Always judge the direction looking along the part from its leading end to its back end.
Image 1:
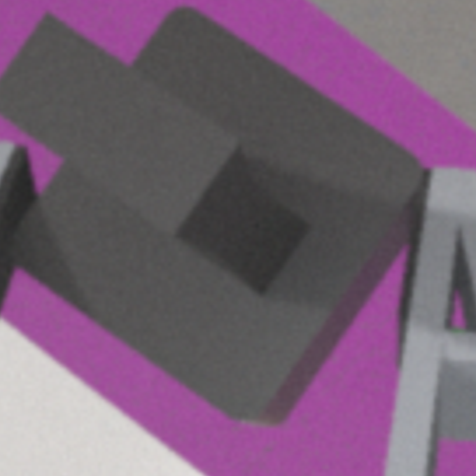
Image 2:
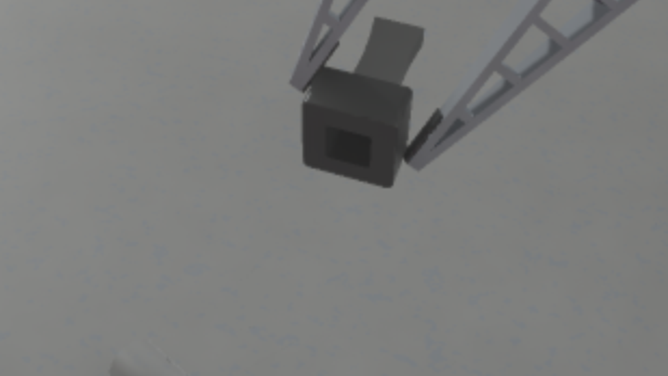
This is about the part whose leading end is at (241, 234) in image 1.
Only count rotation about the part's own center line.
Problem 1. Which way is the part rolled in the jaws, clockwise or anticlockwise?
anticlockwise

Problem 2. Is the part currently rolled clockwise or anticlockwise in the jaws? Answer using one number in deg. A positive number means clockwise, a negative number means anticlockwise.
-30

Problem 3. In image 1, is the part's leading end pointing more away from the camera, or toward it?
away
